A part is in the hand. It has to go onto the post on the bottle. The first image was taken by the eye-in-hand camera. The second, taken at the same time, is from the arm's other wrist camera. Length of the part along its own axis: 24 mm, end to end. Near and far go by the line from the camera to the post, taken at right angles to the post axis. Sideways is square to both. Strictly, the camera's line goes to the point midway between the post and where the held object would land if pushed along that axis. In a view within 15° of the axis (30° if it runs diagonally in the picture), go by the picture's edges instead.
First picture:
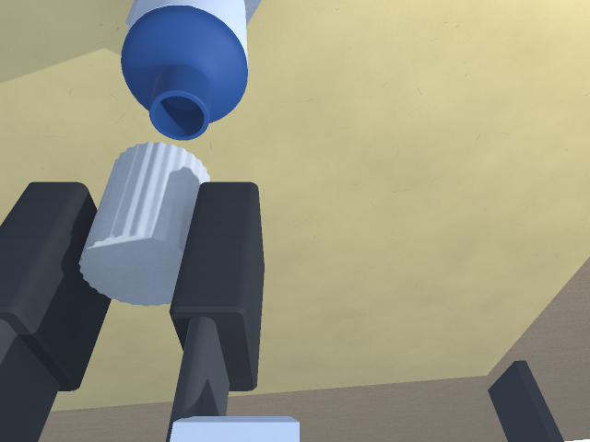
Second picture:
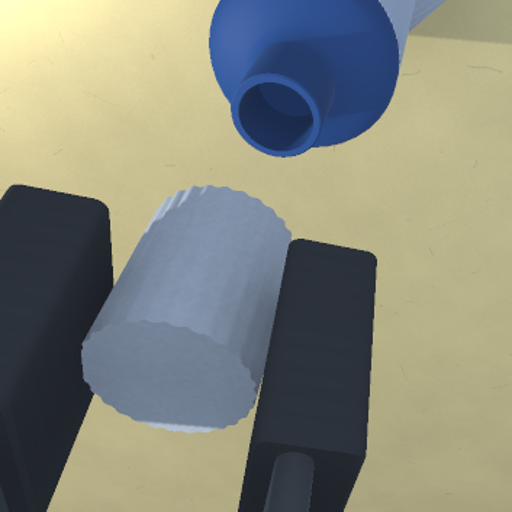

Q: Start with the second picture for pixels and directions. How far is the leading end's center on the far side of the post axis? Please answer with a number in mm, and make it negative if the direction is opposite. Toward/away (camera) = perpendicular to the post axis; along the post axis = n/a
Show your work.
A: The second picture: leading end at [224, 243], post at [276, 118]
The first picture: leading end at [162, 180], post at [179, 117]
Let g be the gap along the axis, d the offset away from the second picture's camera, and s the offset to the right in the second picture
s ≈ 1.3 mm
In the second picture it looks 18.2 mm out along the axis: 0.52 g + 0.86 d - 0.01 s = 18.2
In the first picture it looks 13.1 mm out along the axis: 0.57 g - 0.82 d + 0.04 s = 13.1
Solving: g = 28.5 mm, d = 3.9 mm
Answer: 3.9
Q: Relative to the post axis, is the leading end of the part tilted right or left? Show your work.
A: Leading end at [224, 243]
20 mm back along its center line: [179, 355]
If it were straight, that would be at [173, 351]
The difference has a component of 6.8 px right
At about 9.14 px/mm, that's 6.8 / 9.14 = 0.7 mm
Its back end leans asin(0.7 / 20) = 2° that way, so its leading end points left
Answer: Left
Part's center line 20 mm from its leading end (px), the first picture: [145, 256]
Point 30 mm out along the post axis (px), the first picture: [167, 199]
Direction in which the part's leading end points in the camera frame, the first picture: [-0.06, -0.72, 0.69]
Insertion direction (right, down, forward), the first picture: [-0.09, -0.73, 0.67]
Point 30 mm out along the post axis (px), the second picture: [222, 225]
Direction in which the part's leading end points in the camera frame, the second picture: [0.05, -0.67, 0.74]
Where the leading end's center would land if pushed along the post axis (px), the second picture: [274, 140]
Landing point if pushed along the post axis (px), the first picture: [175, 103]
